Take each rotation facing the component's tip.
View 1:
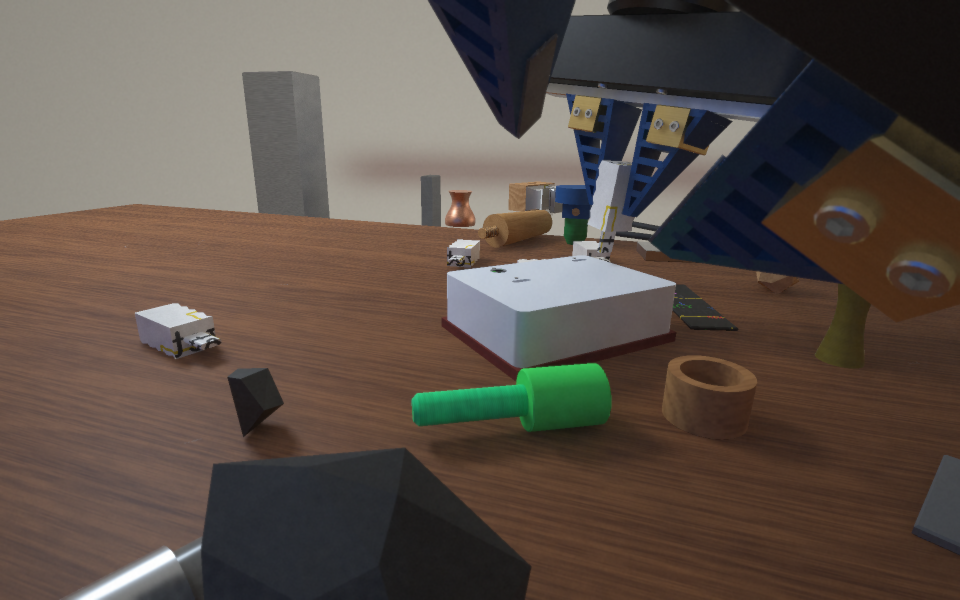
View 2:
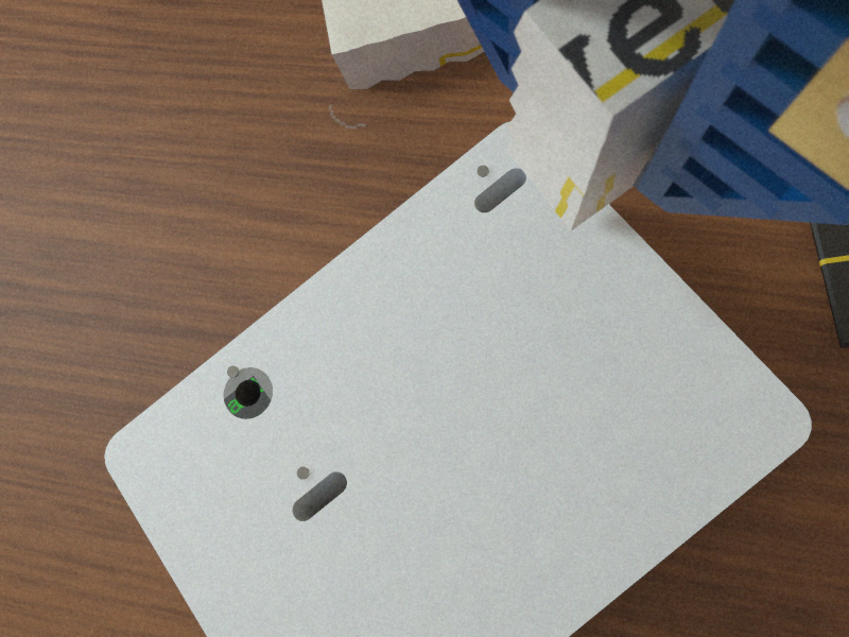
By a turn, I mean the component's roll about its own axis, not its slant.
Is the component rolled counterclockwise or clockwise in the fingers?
Counterclockwise
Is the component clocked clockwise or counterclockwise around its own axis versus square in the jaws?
Counterclockwise
